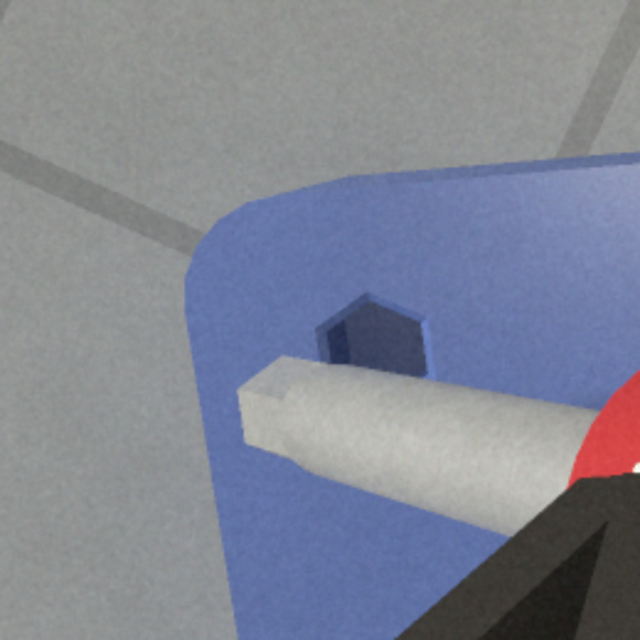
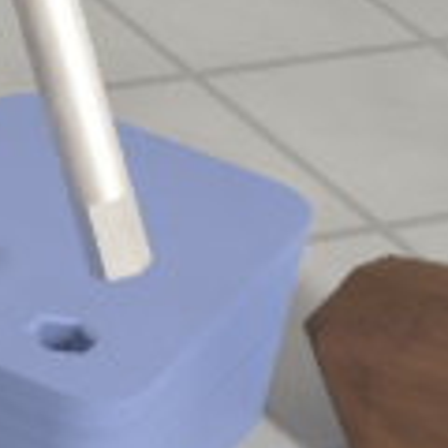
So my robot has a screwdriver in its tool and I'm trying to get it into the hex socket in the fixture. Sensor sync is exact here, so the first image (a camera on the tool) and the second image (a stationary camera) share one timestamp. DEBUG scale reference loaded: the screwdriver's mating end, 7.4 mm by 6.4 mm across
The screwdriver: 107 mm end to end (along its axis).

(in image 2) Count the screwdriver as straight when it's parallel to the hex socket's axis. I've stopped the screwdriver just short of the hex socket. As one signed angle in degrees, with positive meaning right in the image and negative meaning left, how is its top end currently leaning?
-26.6°
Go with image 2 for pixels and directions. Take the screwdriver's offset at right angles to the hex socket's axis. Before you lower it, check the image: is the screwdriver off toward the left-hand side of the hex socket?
No
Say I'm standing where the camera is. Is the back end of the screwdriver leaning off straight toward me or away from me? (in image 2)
Away
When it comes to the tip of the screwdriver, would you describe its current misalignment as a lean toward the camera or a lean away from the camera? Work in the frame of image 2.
Toward
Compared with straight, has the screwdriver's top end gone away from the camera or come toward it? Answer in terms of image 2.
Away
